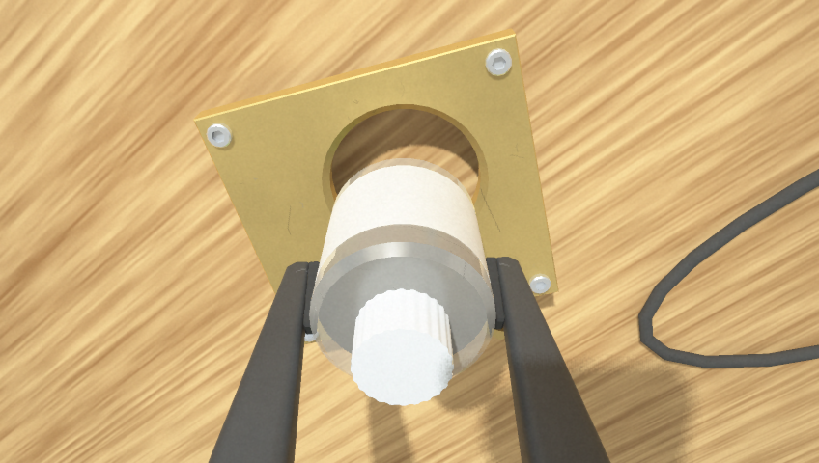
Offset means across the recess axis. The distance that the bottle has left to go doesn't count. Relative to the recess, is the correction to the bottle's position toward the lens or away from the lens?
Toward the lens
